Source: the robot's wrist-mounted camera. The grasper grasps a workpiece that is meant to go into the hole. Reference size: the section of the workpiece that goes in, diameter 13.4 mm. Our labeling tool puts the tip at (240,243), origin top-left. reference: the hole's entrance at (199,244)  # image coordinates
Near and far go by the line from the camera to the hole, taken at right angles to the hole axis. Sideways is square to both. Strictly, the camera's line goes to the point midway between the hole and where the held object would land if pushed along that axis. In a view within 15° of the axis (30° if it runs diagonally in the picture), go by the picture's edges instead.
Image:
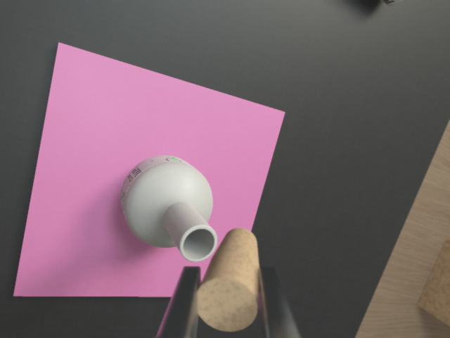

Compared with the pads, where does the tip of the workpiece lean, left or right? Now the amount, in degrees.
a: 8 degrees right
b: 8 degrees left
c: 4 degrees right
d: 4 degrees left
a
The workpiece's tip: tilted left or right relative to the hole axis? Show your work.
Tip at (240,243)
20 mm back along its center line: (231,281)
If it were straight, that would be at (274,277)
The difference has a component of 35.9 px left
At about 4.02 px/mm, that's 35.9 / 4.02 = 8.9 mm
Its tail end leans asin(8.9 / 20) = 26° that way, so its tip points right
=> Right
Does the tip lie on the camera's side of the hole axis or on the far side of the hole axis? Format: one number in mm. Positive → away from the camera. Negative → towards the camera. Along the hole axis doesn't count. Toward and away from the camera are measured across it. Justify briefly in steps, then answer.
Tip at (240,243), hole at (199,244)
Gap along the axis ≈ 36.1 mm
Pushed straight in, it lands at (201,204)
Its miss has a component of 28.3 px towards the camera
Scale that way ≈ 2.12 px/mm
Offset = 28.3 / 2.12 = 13.3 mm
=> -13.3
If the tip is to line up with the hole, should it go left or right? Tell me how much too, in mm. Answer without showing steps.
Left, 11.1 mm
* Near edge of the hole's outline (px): (189,233)
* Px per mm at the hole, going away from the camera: 2.0
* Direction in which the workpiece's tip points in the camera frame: [0.15, -0.28, 0.95]
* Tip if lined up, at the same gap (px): (235,293)
